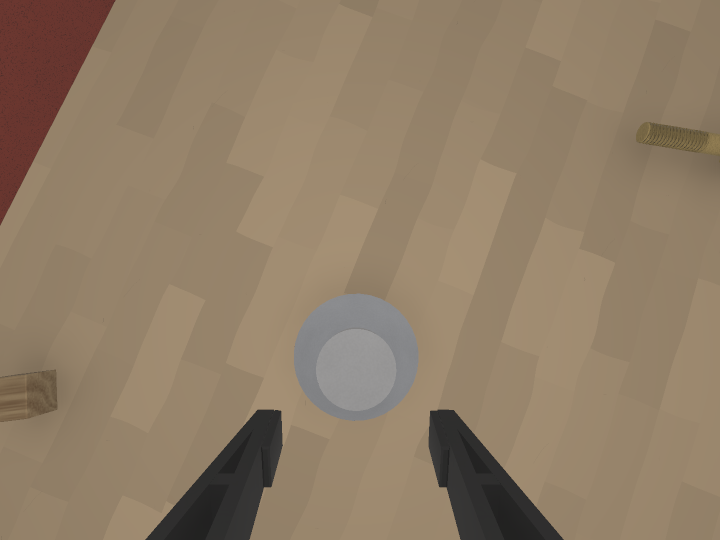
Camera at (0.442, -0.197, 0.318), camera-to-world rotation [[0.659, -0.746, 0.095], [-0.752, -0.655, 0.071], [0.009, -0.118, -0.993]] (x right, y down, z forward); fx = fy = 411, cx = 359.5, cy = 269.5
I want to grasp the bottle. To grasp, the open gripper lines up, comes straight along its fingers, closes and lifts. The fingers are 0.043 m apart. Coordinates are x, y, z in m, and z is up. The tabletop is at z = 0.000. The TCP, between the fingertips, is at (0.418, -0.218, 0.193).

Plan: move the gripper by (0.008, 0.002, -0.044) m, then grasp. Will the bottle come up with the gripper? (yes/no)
yes

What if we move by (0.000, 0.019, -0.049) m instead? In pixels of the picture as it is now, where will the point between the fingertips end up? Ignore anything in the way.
(320, 364)

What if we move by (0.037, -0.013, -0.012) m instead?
(458, 357)
